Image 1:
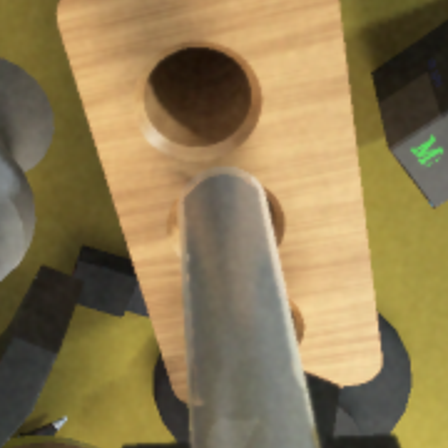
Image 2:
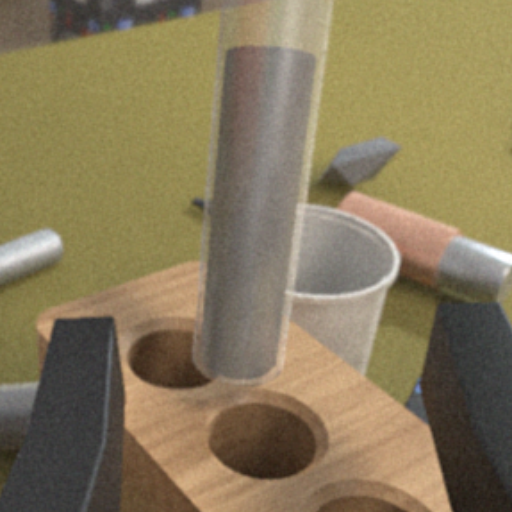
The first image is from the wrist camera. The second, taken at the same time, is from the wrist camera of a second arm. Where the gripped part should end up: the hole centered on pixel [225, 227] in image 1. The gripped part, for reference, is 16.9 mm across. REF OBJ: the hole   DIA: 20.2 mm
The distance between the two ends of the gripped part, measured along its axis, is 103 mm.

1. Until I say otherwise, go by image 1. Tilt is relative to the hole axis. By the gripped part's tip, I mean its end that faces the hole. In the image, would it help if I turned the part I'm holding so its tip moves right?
Yes

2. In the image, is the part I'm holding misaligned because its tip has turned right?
No

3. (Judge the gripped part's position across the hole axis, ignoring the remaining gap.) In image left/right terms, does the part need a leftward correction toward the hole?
No

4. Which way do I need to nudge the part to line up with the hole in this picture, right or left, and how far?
Right, 0.8 mm

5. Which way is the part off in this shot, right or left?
It's off to the left.

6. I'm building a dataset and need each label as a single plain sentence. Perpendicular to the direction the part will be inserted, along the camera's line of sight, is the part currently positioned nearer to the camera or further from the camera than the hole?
It is positioned nearer to the camera.

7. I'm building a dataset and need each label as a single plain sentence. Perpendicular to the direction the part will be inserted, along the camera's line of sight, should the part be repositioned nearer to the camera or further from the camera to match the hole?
It should be repositioned further from the camera.

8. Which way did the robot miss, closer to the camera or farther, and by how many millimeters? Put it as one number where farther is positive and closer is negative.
-10.4 mm

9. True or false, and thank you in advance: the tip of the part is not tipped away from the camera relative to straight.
False

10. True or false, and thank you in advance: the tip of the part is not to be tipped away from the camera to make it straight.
True
